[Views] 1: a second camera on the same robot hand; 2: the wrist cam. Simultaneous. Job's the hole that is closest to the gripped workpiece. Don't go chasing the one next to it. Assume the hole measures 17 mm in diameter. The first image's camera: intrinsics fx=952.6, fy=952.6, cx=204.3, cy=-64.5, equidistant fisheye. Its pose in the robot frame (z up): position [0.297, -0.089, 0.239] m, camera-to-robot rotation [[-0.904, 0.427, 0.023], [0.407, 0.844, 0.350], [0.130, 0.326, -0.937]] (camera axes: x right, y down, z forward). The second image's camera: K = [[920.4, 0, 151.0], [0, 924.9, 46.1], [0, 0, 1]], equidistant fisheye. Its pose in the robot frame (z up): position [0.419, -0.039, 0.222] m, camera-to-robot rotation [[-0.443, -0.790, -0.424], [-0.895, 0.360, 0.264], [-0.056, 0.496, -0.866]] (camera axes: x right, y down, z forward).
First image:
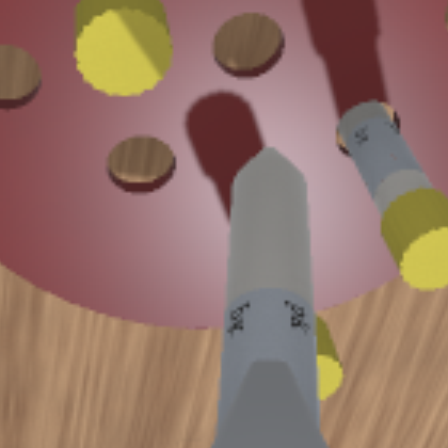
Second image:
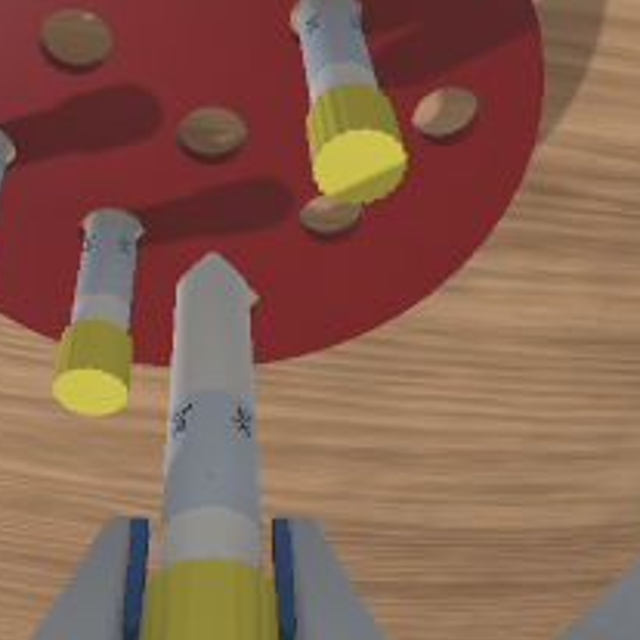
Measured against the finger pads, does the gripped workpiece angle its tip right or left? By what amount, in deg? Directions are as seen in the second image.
0°
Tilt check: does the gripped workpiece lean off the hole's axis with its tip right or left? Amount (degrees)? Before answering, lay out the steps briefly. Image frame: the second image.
Tip at (212, 259)
50 mm back along its center line: (211, 435)
If it were straight, that would be at (210, 474)
The difference has a component of 1.0 px right
At about 6.58 px/mm, that's 1.0 / 6.58 = 0.2 mm
Its back end leans asin(0.2 / 50) = 0° that way
So: 0°
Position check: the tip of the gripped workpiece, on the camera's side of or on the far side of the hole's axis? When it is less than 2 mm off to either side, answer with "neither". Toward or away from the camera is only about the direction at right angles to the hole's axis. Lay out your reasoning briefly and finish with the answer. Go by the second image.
The second image: tip at (212, 259), hole at (211, 137)
The first image: tip at (269, 153), hole at (248, 46)
Let g be the gap along the axis, d the offset away from the second image's camera, and s the offset to the right in the second image
s ≈ 0.2 mm
In the second image it looks 23.9 mm out along the axis: 0.58 g + 0.82 d = 23.9
In the first image it looks -3.8 mm across the axis (right is positive): 0.94 d + 0.35 s = -3.8
Solving: g = 47.0 mm, d = -4.1 mm
So: Camera's side
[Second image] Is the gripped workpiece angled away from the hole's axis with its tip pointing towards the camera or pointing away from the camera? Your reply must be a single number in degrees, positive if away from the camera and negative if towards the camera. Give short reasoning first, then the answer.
Tip at (212, 259)
50 mm back along its center line: (211, 435)
If it were straight, that would be at (210, 474)
The difference has a component of 34.4 px towards the camera
At about 3.67 px/mm, that's 34.4 / 3.67 = 9.4 mm
Its back end leans asin(9.4 / 50) = 11° that way, so its tip points away from the camera
So: 11
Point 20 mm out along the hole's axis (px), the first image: (264, 86)
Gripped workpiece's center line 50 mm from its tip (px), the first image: (269, 334)
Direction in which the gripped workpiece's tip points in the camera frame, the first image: [0.06, -0.32, 0.94]
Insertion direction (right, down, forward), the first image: [-0.13, -0.33, 0.94]
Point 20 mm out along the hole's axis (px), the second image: (211, 189)
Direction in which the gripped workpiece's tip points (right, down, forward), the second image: [0.06, -0.32, 0.94]
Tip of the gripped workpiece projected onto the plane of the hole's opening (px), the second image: (212, 122)
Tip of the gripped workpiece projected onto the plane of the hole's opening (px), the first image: (230, 46)
